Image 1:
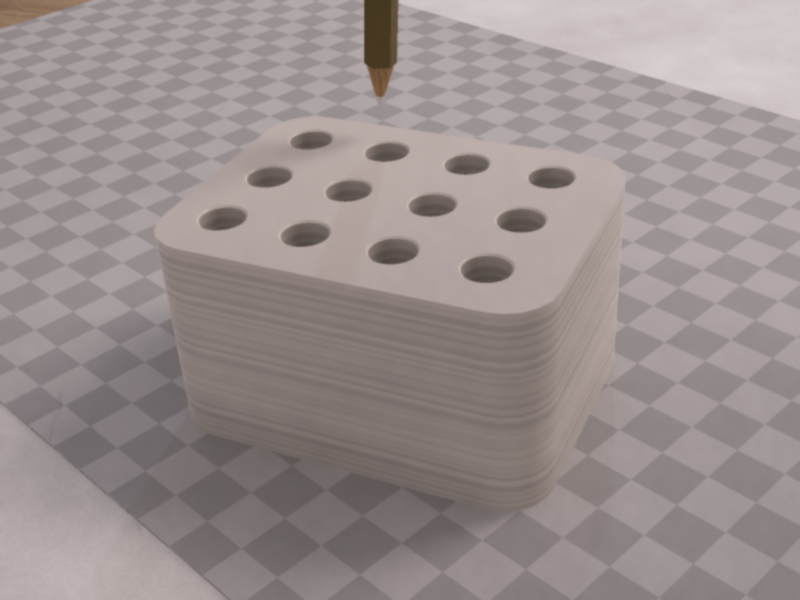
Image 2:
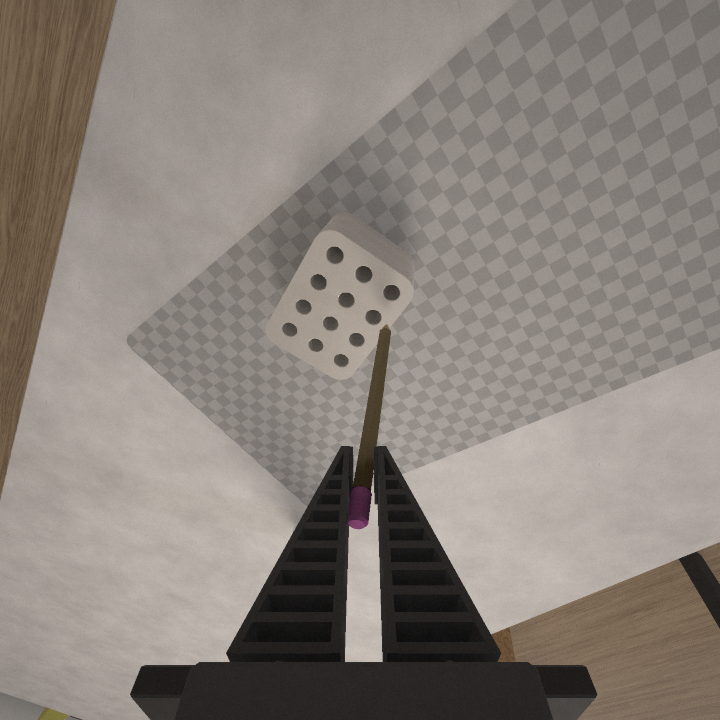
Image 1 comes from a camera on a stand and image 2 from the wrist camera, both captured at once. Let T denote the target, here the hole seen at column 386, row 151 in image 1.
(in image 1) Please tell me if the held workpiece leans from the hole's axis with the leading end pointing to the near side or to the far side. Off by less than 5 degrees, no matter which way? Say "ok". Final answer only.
ok
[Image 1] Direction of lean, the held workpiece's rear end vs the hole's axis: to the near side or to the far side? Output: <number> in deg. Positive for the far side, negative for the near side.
0
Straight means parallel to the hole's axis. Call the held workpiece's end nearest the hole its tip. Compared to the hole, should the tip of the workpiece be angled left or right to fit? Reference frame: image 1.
Right.
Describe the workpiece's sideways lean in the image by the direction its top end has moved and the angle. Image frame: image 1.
Right, 4°
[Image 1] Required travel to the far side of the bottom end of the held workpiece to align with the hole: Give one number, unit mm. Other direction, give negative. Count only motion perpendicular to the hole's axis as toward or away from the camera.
-9
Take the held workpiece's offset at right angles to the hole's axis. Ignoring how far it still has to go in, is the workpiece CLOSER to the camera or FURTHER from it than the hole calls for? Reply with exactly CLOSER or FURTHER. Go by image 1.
FURTHER
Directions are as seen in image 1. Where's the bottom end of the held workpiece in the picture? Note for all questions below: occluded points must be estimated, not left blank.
(379, 105)
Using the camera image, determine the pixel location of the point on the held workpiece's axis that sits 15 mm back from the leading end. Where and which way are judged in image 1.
(380, 45)
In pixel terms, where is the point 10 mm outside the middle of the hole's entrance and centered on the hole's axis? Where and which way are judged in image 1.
(383, 112)
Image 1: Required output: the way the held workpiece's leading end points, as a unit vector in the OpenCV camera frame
[-0.03, 0.83, 0.55]
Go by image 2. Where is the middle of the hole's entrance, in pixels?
(373, 317)
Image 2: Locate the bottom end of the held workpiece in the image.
(386, 323)
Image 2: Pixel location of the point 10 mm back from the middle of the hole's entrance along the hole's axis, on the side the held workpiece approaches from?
(371, 324)
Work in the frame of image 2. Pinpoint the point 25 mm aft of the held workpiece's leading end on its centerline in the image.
(383, 346)
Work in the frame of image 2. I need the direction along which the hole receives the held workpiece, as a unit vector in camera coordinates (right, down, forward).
[0.12, -0.53, 0.84]
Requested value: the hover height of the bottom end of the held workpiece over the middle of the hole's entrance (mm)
8
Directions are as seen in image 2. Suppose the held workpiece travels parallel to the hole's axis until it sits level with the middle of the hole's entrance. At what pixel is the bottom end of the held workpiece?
(387, 318)
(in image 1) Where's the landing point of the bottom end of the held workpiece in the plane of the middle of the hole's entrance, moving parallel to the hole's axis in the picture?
(381, 134)
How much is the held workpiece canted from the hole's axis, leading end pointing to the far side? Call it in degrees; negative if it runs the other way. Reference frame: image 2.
-4
